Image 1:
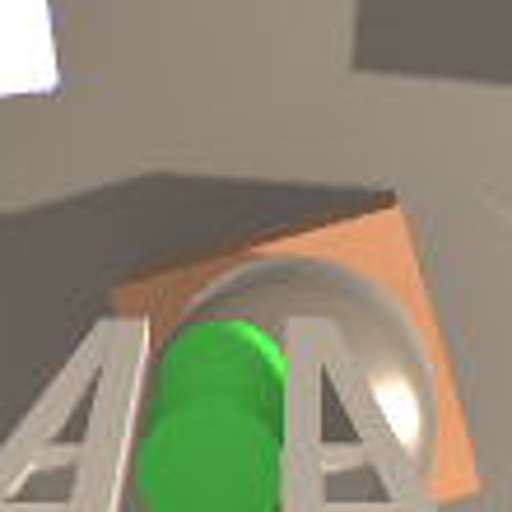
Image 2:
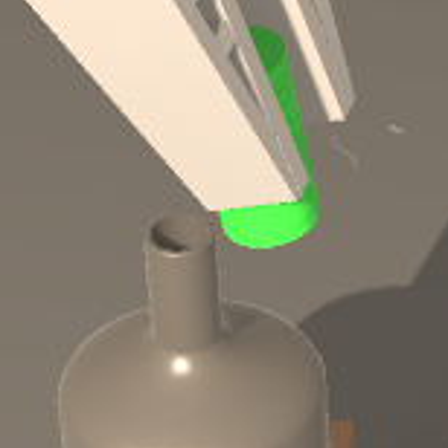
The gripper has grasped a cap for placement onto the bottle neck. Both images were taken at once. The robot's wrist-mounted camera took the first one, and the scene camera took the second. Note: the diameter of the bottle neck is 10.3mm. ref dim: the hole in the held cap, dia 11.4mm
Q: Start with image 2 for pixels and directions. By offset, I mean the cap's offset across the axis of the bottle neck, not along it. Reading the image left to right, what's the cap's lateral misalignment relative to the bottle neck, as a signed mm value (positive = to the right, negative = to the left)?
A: +13.2 mm

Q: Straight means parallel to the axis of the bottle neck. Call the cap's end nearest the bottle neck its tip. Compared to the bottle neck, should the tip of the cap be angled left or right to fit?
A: Left.

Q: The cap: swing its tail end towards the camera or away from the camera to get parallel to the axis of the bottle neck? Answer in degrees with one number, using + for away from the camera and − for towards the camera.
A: 0
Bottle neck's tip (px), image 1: (269, 484)
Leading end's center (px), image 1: (223, 380)
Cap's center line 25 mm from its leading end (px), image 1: (213, 457)
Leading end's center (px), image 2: (271, 217)
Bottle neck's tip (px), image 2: (179, 232)
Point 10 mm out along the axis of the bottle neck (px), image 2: (174, 177)
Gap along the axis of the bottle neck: 1.8 mm
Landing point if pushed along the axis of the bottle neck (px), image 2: (272, 227)
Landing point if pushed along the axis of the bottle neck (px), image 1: (224, 377)

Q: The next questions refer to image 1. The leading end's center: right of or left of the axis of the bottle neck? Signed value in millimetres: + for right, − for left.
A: -5.0

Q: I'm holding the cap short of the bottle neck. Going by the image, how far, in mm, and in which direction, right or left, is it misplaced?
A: 5.0 mm, left
